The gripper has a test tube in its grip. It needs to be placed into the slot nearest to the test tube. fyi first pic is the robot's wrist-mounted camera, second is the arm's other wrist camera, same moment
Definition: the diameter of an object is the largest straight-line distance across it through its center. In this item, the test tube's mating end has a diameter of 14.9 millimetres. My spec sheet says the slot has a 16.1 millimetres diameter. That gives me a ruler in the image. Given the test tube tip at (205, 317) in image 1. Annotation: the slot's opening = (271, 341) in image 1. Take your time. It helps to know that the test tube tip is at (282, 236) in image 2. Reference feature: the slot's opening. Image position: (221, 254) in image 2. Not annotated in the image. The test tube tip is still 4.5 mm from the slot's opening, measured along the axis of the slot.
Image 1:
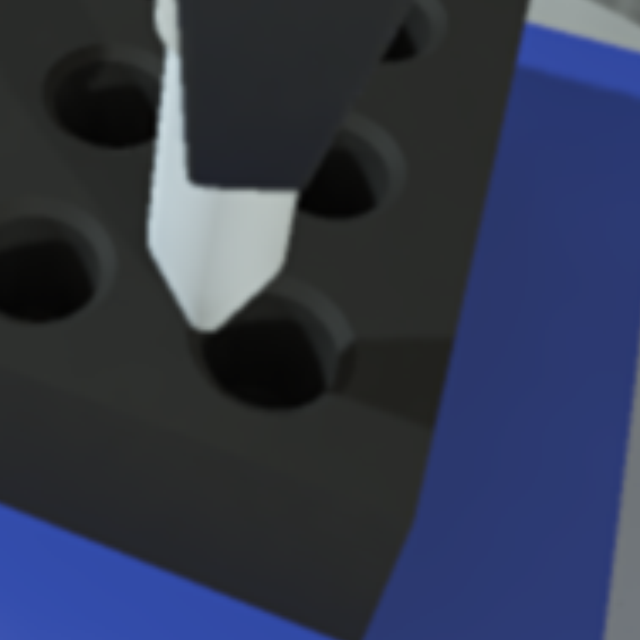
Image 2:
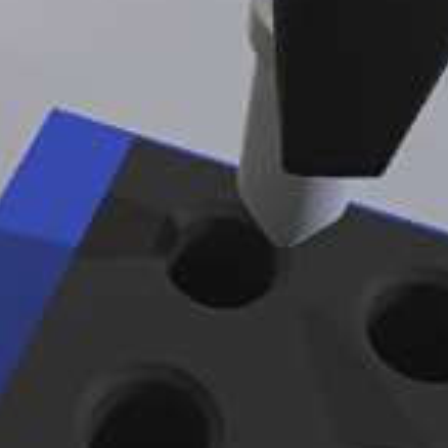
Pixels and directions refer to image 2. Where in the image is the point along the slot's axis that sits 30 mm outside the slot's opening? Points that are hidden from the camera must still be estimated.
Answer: (236, 117)
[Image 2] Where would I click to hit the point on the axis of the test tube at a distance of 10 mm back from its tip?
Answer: (290, 197)
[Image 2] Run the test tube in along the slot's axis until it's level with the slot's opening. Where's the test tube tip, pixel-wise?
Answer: (279, 255)
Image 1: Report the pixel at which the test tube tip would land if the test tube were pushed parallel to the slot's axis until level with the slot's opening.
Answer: (200, 339)
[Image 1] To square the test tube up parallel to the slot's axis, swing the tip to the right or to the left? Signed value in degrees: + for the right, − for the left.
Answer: -2
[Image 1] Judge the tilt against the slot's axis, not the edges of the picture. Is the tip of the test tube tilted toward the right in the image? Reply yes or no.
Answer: yes
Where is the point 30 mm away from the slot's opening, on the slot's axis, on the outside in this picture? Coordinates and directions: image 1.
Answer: (311, 179)
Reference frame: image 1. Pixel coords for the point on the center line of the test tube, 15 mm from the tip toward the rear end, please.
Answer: (217, 230)
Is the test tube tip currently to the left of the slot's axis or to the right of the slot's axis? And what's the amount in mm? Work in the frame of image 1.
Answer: 7.9 mm left
